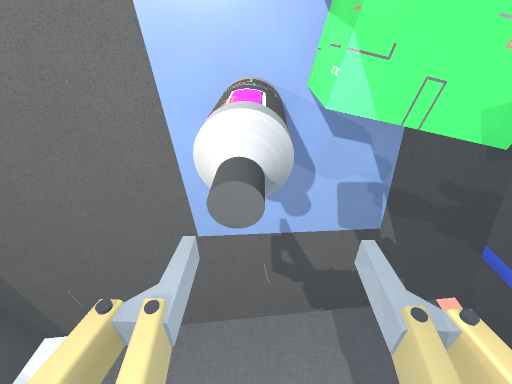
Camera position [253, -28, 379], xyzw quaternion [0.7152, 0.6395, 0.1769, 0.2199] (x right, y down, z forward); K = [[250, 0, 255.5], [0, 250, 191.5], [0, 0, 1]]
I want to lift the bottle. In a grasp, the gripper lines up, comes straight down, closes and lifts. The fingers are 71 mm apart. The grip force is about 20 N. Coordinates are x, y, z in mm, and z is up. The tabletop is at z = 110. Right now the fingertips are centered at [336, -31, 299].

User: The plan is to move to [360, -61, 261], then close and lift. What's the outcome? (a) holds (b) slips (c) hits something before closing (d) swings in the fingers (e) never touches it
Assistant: e

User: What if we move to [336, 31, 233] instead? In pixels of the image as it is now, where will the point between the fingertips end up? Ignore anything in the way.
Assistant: [369, 168]

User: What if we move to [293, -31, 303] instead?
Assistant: [268, 168]
